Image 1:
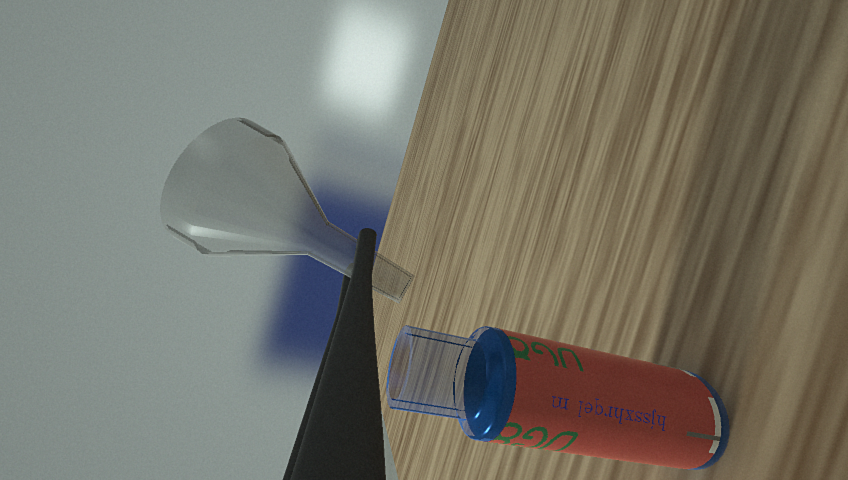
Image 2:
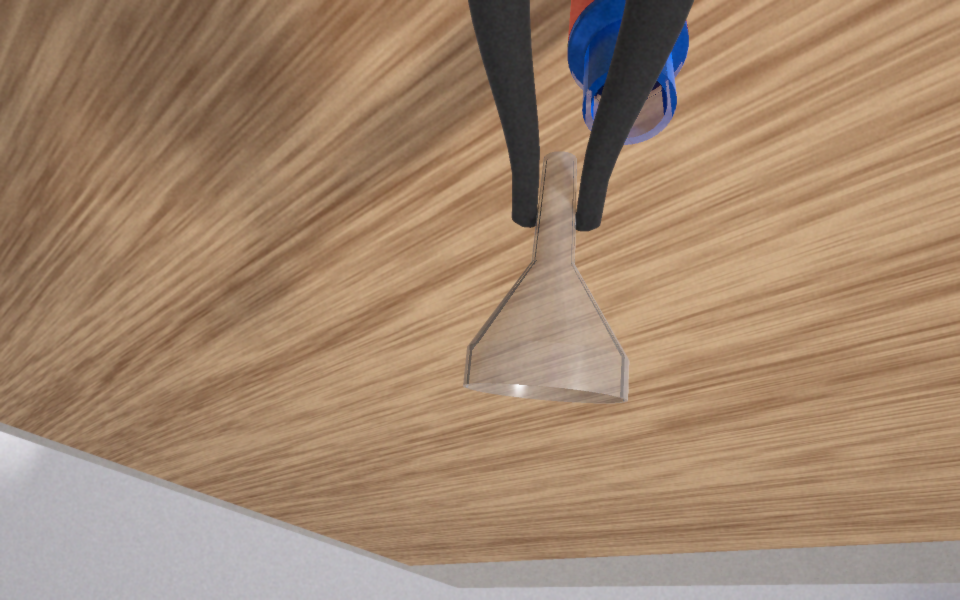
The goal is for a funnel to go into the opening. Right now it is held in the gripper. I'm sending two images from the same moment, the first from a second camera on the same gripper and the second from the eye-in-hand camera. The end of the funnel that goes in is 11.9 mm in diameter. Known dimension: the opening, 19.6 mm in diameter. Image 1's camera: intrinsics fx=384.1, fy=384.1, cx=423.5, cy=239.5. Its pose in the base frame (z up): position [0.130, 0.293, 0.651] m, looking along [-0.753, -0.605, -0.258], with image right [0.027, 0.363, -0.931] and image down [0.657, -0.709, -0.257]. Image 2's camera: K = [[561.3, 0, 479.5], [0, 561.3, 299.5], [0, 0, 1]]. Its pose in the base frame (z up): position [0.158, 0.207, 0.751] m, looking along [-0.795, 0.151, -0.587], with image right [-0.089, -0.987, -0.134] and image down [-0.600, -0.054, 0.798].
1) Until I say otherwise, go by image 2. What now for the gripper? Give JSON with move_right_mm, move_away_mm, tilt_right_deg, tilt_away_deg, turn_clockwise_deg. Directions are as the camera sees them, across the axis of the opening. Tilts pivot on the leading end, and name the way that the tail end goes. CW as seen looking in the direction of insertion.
{"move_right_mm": 18.1, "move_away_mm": -13.8, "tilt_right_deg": 2, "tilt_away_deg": -23, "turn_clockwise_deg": 0}
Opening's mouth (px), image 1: (398, 365)
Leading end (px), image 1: (407, 289)
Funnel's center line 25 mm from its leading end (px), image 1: (335, 248)
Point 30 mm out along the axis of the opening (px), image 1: (297, 347)
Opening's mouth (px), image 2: (628, 107)
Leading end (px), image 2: (560, 159)
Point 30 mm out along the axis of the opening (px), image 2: (631, 184)
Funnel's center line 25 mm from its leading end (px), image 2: (554, 242)
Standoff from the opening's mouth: 4 mm
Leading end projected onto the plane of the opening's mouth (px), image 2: (560, 151)
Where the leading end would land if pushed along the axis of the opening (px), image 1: (418, 292)
